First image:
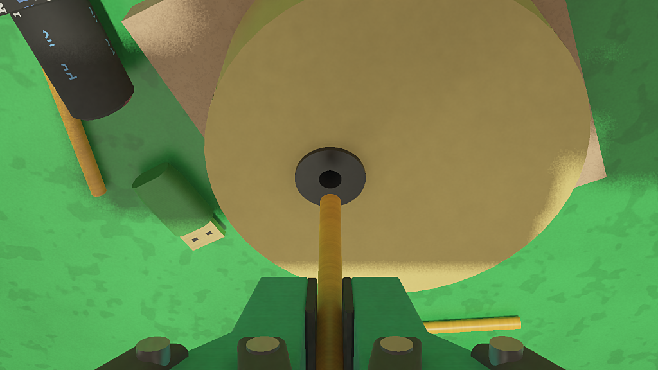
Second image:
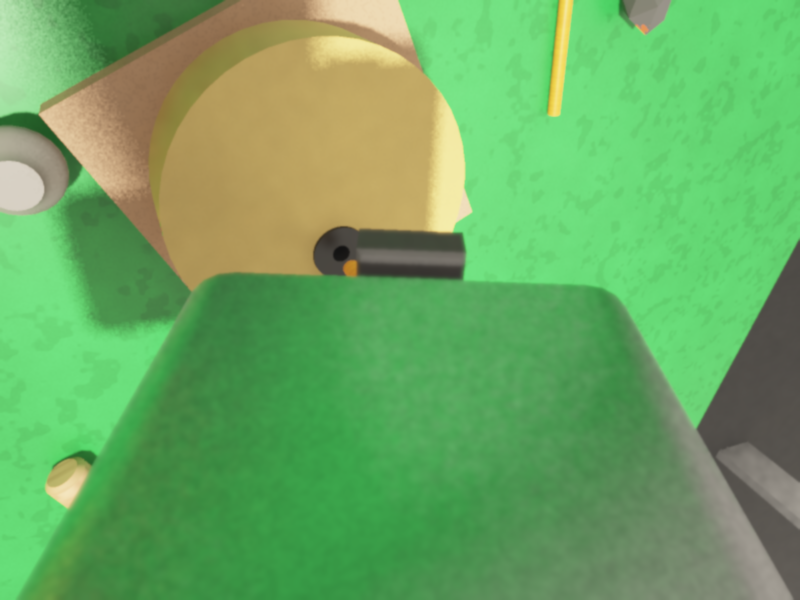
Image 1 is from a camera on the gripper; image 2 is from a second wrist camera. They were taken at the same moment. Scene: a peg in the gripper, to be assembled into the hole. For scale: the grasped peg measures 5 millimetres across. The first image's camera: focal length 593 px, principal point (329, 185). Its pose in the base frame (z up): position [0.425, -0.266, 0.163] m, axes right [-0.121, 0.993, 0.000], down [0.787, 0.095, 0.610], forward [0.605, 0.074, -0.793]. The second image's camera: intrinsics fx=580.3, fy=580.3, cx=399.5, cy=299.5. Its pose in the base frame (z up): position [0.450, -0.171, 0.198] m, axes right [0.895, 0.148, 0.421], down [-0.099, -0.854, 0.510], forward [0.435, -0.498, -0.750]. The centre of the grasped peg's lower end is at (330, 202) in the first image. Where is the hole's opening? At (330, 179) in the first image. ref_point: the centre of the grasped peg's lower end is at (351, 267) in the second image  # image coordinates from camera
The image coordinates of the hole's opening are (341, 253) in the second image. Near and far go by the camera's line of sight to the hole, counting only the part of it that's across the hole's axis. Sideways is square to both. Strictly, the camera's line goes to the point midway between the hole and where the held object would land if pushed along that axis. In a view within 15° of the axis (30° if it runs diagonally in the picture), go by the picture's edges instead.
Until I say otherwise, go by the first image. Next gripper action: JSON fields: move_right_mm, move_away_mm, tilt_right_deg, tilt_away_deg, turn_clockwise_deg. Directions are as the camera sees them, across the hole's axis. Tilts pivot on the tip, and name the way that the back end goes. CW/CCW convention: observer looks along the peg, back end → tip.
{"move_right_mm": 0.0, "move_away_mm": 0.3, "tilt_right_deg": 0, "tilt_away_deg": 0, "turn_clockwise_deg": 0}
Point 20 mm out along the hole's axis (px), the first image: (330, 232)
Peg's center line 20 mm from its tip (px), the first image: (330, 260)
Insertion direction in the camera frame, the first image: [0.00, -0.61, 0.79]
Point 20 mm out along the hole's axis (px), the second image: (364, 284)
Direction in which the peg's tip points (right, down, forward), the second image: [-0.42, -0.51, 0.75]
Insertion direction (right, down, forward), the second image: [-0.42, -0.51, 0.75]
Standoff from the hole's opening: 9 mm
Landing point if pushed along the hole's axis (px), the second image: (340, 253)
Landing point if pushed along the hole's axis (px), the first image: (330, 178)
